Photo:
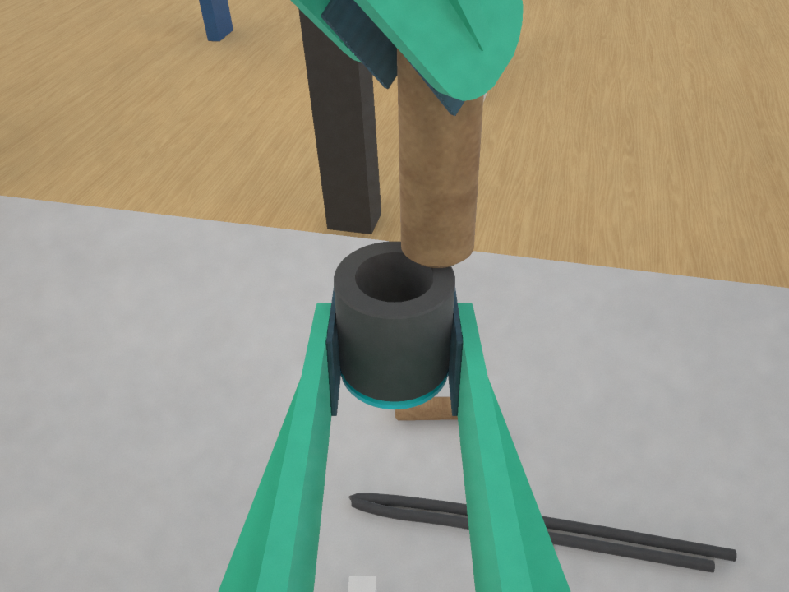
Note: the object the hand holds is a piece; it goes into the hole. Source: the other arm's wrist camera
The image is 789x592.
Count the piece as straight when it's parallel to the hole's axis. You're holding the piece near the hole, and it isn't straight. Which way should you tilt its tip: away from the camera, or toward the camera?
away

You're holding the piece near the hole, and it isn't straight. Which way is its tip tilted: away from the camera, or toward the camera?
toward

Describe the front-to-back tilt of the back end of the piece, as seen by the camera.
Leaning away from the camera

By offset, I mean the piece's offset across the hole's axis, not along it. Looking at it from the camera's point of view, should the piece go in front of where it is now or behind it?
front

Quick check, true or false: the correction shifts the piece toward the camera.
True

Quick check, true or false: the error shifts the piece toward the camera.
False

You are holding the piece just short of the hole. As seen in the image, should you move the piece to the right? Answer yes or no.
No

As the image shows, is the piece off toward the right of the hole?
Yes
